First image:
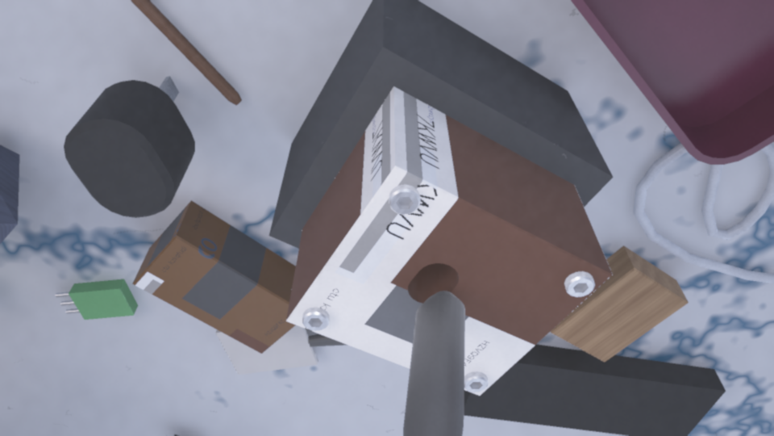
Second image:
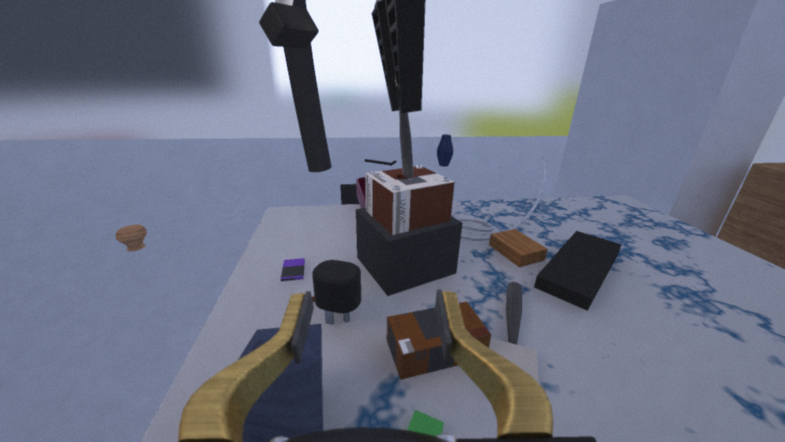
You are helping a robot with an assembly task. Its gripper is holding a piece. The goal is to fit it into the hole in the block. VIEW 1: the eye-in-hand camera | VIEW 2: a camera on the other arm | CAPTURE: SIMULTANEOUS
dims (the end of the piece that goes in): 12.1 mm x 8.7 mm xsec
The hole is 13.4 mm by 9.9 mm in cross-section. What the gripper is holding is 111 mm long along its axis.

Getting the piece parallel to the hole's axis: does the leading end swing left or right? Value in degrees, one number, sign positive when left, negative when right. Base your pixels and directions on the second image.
6
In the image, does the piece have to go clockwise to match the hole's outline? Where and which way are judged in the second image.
No.
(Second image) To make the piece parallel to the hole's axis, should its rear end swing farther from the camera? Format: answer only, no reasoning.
yes
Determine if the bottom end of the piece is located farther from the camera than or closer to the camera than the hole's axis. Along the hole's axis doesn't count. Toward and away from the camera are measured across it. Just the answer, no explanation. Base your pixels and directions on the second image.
closer
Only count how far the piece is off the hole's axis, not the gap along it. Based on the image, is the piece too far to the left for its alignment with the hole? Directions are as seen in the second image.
No
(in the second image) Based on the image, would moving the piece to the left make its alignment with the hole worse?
No
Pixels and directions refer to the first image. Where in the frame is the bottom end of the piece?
(440, 301)
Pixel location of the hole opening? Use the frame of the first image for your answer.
(433, 284)
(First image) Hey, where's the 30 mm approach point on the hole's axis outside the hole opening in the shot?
(442, 392)
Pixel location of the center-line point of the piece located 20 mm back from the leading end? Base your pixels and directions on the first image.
(436, 365)
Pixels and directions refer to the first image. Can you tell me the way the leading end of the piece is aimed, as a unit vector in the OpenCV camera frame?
[0.11, -0.55, 0.83]
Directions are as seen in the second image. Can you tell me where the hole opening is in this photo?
(402, 177)
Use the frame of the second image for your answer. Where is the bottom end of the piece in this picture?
(408, 176)
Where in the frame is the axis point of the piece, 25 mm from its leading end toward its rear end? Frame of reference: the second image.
(406, 148)
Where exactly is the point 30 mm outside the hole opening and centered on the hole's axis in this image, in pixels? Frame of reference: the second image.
(403, 142)
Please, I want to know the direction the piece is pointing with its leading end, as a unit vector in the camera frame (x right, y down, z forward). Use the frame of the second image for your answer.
[0.09, 0.88, 0.47]
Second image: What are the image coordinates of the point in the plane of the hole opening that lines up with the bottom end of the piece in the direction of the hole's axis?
(408, 177)
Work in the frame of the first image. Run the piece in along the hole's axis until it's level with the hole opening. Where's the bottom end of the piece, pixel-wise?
(440, 299)
